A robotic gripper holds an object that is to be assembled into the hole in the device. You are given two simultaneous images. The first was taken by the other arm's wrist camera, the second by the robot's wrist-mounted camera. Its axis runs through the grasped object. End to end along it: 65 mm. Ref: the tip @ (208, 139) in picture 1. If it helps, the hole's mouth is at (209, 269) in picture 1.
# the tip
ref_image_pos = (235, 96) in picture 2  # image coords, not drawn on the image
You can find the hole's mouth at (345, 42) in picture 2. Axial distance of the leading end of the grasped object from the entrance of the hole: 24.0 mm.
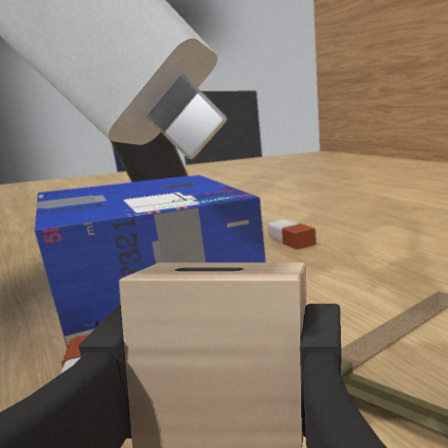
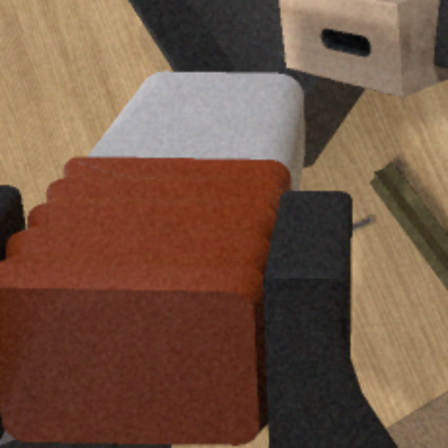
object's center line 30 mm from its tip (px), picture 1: (87, 17)
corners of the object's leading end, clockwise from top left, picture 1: (224, 118), (227, 119), (193, 158), (189, 158)
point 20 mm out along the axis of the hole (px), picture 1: (204, 160)
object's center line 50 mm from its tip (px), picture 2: (162, 275)
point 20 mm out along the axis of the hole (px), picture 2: (253, 73)
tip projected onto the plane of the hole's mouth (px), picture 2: (346, 57)
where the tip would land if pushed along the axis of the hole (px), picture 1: (214, 266)
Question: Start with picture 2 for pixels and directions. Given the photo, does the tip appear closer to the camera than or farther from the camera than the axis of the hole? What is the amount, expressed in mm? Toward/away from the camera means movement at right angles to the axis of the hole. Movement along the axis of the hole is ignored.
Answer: farther, 1.1 mm
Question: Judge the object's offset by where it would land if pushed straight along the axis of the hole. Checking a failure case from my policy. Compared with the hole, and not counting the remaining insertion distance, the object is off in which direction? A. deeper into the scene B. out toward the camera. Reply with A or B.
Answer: A
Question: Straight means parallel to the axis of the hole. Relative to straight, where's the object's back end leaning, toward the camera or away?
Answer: It's leaning toward the camera.
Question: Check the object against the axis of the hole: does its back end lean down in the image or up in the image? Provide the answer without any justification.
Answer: down
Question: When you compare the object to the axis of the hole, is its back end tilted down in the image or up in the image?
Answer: down
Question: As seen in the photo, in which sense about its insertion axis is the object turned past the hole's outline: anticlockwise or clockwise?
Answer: clockwise
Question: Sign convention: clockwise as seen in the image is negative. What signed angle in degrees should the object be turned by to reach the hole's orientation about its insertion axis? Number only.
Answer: 6.0
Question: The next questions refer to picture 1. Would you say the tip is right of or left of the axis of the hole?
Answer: right
